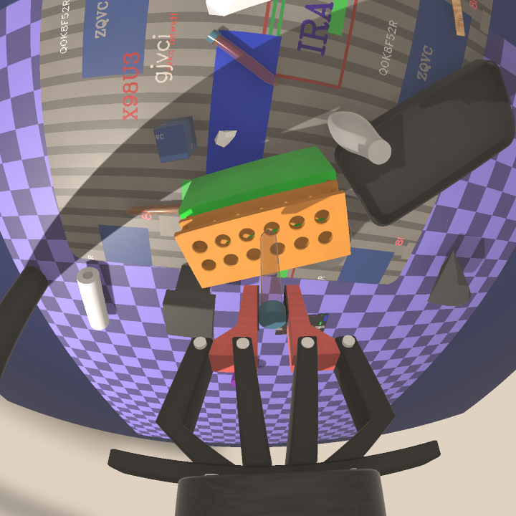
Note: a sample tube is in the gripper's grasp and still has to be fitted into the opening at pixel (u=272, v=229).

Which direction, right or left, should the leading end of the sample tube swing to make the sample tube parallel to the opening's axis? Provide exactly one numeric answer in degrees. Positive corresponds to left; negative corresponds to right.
1
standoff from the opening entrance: 12.0 mm
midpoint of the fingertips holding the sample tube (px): [271, 294]
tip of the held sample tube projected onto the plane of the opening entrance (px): [266, 220]
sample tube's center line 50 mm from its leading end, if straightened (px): [273, 289]
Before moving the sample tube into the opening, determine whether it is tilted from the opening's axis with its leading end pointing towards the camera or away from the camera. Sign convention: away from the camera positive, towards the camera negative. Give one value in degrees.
2
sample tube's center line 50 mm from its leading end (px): [271, 287]
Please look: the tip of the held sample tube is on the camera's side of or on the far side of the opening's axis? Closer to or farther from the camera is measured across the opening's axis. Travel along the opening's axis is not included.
camera's side
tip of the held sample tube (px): [267, 230]
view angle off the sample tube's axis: 31°
